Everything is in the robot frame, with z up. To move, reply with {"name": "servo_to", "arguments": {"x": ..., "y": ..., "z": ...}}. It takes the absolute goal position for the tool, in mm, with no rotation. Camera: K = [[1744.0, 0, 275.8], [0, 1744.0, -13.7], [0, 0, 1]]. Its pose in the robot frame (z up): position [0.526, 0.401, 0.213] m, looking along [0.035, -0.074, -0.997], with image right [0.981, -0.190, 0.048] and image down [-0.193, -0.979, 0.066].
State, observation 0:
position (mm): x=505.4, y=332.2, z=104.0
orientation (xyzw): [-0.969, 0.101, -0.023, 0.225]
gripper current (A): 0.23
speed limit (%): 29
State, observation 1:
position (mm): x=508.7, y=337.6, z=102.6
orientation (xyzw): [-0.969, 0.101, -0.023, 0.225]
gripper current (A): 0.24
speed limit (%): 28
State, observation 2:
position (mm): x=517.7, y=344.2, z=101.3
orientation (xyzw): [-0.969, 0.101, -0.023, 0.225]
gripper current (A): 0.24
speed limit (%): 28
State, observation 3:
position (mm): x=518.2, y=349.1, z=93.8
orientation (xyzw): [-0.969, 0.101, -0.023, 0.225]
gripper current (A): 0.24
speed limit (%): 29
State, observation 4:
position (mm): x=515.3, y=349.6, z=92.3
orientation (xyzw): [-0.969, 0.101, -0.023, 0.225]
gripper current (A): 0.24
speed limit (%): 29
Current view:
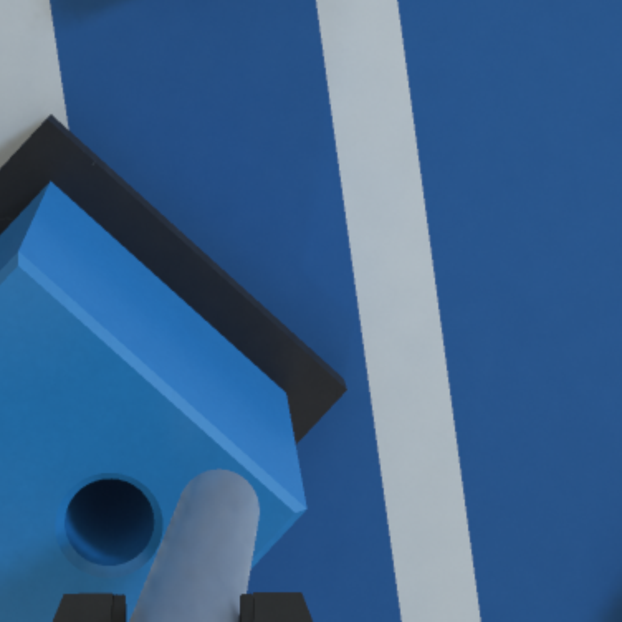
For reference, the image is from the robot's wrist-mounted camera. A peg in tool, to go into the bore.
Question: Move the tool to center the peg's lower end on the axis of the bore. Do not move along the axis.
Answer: {"name": "servo_to", "arguments": {"x": 504.1, "y": 347.9, "z": 92.3}}
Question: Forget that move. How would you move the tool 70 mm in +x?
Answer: {"name": "servo_to", "arguments": {"x": 585.3, "y": 349.6, "z": 92.3}}
